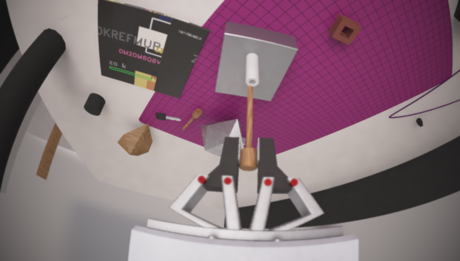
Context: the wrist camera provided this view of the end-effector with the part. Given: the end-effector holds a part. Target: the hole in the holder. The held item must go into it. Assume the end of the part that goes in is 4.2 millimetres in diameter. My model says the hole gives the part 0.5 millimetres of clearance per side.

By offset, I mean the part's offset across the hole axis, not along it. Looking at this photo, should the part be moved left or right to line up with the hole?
It should be moved right.
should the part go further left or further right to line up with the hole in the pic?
further right
